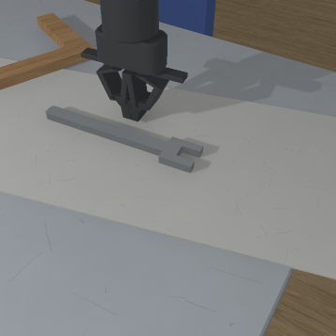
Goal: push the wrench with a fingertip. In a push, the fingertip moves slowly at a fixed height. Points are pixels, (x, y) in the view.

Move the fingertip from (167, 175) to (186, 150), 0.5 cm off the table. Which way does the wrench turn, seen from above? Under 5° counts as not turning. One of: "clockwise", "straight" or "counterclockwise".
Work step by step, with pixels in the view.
In the view, it goes mostly up.
The center of mass is at (125, 136).
The push's line passes right of the center of mass.
Pushing up, right of the center of mass, turns it counterclockwise.
Answer: counterclockwise
